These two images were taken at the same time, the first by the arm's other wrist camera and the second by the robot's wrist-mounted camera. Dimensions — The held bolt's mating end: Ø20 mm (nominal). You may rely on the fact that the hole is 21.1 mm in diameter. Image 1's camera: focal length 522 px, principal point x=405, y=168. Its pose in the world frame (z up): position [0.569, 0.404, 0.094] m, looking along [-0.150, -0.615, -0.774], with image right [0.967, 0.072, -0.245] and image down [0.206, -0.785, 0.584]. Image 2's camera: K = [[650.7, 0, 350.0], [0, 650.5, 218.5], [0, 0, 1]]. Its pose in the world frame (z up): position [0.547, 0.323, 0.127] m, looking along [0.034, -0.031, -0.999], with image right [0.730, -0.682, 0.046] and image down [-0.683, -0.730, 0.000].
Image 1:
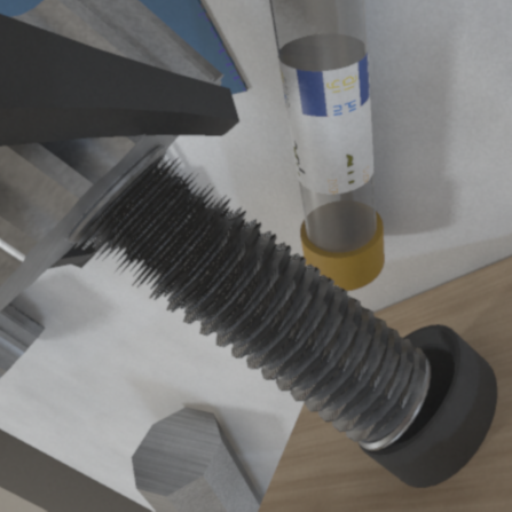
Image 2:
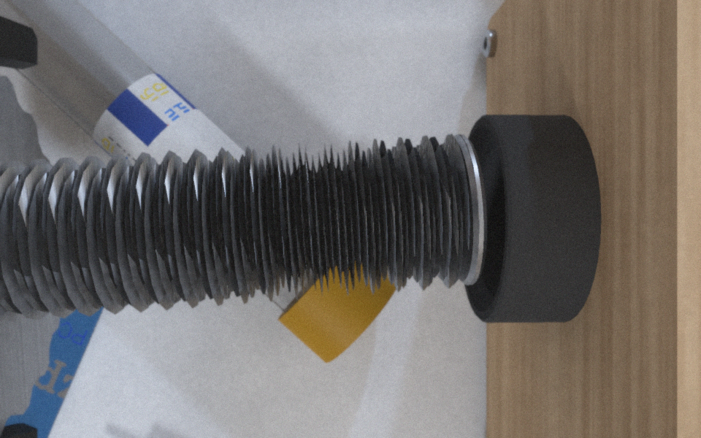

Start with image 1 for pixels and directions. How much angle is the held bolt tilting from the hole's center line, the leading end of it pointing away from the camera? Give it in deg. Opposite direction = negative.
-3

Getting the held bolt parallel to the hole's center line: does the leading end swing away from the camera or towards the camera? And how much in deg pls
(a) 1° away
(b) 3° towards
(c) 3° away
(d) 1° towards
c

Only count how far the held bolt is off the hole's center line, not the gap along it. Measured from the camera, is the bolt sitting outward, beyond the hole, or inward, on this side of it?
Inward

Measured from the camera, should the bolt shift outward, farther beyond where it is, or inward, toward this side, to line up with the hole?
Outward

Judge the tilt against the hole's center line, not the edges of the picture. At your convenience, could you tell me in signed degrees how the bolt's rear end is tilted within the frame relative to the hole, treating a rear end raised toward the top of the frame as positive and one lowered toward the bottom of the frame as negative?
-2°

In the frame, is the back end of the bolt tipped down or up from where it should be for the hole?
down
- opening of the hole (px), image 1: x=405, y=384
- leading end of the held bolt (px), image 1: x=394, y=399
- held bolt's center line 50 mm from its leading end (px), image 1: x=170, y=230
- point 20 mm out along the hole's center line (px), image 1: x=334, y=323
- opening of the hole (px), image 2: x=479, y=218
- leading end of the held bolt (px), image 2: x=468, y=209
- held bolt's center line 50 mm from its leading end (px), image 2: x=71, y=236
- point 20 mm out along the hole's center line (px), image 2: x=331, y=218
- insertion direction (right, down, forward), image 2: [1.00, 0.00, 0.05]
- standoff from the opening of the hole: 2.6 mm
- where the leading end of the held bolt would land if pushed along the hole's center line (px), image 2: x=488, y=209
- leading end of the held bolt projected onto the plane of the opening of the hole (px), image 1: x=404, y=406

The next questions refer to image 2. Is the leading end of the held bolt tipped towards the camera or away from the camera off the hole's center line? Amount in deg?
0°
